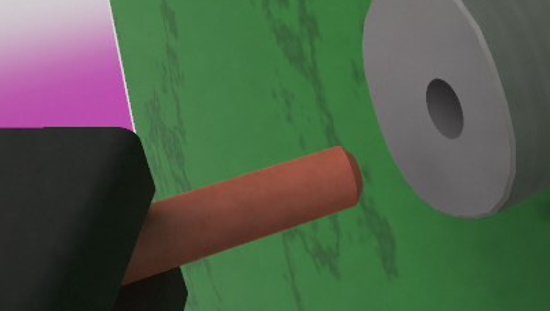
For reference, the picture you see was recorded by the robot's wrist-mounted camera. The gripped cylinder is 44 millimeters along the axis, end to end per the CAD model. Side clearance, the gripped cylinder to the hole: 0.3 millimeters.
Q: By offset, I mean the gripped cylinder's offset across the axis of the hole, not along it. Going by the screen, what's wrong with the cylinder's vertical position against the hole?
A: It's low
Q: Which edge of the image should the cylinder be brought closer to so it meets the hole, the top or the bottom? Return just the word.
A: top
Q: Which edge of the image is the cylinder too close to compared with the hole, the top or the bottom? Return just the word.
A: bottom
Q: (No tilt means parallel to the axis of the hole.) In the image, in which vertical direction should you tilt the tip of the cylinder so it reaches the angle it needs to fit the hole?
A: Up
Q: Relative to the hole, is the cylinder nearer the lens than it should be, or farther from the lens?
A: Farther
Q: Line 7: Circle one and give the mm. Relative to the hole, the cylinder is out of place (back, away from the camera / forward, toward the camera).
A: Back, away from the camera, 2.3 mm
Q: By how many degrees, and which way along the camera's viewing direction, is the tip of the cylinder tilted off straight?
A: 9° toward the camera
